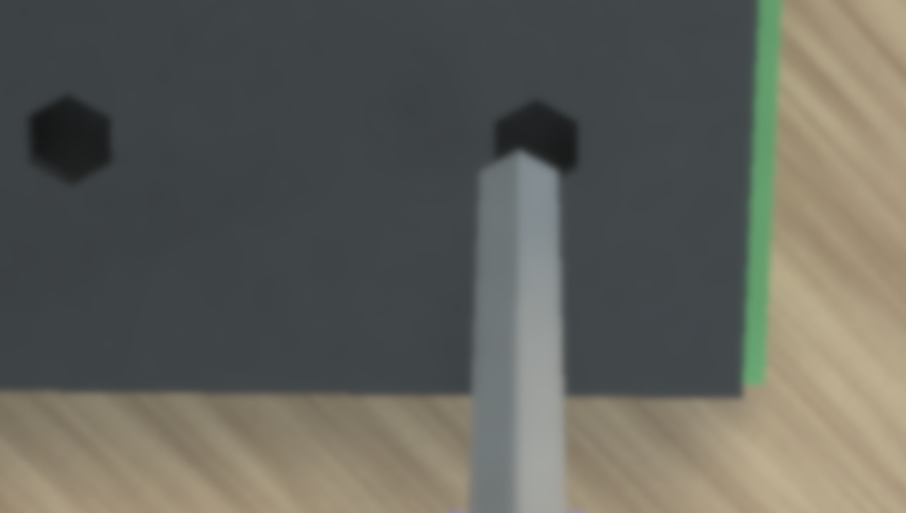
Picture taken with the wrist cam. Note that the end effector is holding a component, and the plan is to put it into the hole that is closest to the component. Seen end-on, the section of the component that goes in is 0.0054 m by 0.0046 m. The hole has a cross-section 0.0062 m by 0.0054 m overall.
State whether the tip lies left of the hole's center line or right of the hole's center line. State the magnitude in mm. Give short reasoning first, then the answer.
Tip at (518, 189), hole at (536, 145)
Gap along the axis ≈ 9.5 mm
Pushed straight in, it lands at (518, 144)
Its miss has a component of 17.6 px left
Scale that way ≈ 15.58 px/mm
Offset = 17.6 / 15.58 = 1.1 mm
Answer: left, 1.1 mm
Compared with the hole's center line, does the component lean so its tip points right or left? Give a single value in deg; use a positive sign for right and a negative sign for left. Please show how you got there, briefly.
Tip at (518, 189)
30 mm back along its center line: (517, 427)
If it were straight, that would be at (519, 371)
The difference has a component of 2.8 px left
At about 19.5 px/mm, that's 2.8 / 19.5 = 0.1 mm
Its back end leans asin(0.1 / 30) = 0° that way
Answer: 0
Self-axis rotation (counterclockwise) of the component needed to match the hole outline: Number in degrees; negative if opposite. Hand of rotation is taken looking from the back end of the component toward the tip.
-1
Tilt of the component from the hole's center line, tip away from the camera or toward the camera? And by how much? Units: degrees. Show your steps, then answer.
If it were straight, the component would be seen about 18° from end-on
It's seen about 24° from end-on
Its back end leans 24 - 18 = 6° away from the camera, so its tip points toward the camera
Answer: toward, 6 degrees
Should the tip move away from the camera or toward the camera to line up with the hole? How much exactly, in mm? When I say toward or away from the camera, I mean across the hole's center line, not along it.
away, 0.1 mm
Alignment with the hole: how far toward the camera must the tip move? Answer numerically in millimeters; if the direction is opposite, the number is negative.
-0.1
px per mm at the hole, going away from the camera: 14.9
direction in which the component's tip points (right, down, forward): [0.00, -0.44, 0.90]
